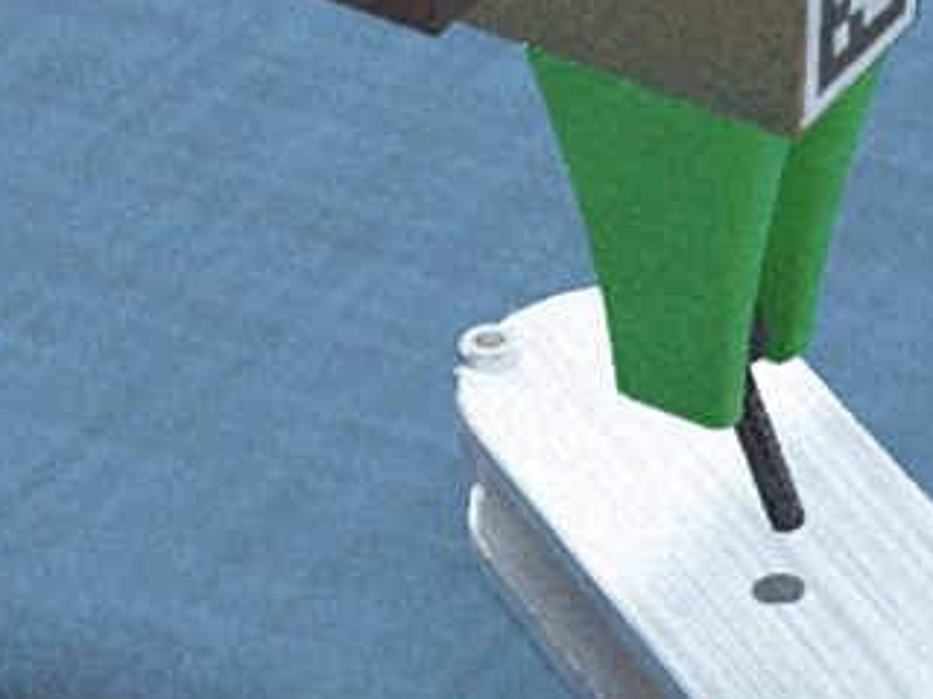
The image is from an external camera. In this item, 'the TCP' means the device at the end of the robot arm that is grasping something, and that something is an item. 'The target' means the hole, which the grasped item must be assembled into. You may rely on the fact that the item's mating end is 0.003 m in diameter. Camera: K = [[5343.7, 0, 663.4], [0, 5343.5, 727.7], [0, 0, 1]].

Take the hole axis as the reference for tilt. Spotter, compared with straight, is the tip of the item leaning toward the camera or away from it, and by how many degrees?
Away from the camera, 7°

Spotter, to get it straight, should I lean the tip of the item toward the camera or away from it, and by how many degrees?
Toward the camera, 7°

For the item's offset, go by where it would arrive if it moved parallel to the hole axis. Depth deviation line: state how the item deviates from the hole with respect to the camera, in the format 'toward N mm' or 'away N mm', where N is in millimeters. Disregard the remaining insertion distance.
toward 1.4 mm

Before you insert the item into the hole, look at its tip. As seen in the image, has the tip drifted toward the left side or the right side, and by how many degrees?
The right side, 13 degrees

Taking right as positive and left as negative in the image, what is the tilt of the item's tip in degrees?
13°

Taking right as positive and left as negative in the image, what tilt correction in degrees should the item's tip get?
-13°

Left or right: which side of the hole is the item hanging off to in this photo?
right

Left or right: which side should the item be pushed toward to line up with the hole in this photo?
left
